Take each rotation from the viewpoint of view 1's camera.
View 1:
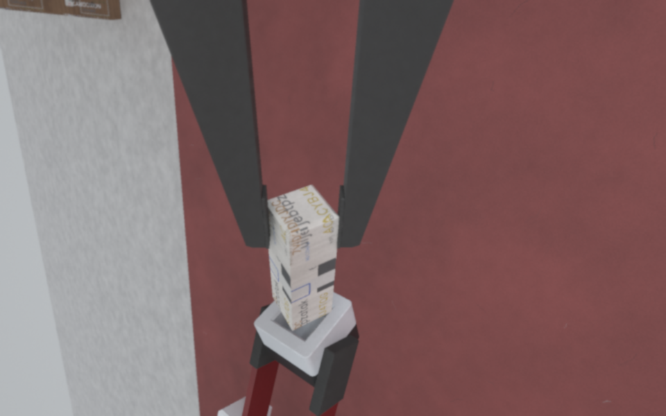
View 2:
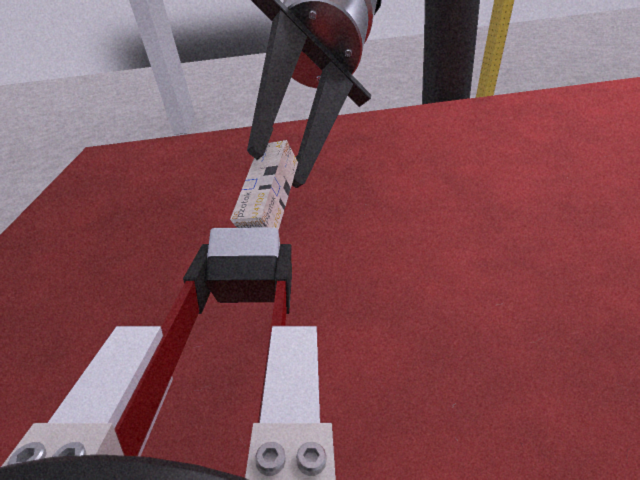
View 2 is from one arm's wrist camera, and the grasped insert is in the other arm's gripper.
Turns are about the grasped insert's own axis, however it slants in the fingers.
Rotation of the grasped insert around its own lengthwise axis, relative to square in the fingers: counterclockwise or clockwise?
Counterclockwise

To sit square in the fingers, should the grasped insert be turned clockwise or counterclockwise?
Clockwise
